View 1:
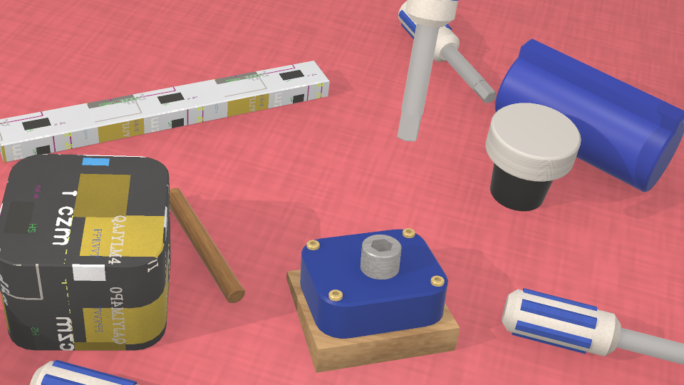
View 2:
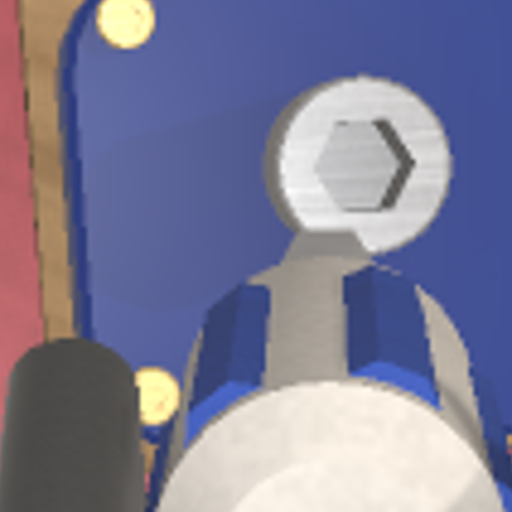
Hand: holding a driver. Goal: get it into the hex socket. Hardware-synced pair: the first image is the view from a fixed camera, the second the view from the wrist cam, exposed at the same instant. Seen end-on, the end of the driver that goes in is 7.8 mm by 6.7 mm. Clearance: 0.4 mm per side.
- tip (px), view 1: (407, 138)
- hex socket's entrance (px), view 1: (381, 245)
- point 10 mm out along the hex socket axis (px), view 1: (384, 223)
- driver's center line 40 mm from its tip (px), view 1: (427, 29)
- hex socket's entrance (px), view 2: (364, 166)
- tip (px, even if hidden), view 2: (327, 277)
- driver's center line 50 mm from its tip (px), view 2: (329, 419)
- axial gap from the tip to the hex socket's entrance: 40.5 mm
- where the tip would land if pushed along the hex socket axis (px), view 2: (266, 262)
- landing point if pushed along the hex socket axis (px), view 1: (397, 231)
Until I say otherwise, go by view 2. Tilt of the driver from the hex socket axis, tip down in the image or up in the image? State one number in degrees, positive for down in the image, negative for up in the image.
-7
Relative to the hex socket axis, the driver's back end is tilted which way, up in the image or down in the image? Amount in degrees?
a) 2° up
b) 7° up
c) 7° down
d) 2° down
c
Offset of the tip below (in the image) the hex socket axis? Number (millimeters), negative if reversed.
7.8
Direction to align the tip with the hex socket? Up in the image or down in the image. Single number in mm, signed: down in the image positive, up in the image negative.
-7.8
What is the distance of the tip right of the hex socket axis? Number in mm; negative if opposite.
-8.2
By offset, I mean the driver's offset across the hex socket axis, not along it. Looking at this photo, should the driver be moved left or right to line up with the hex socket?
It should be moved right.
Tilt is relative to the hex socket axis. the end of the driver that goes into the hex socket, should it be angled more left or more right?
left
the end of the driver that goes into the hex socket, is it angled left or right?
right
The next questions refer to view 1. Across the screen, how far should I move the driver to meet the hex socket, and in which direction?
5.2 mm to the left
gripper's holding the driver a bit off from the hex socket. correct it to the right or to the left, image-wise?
to the left
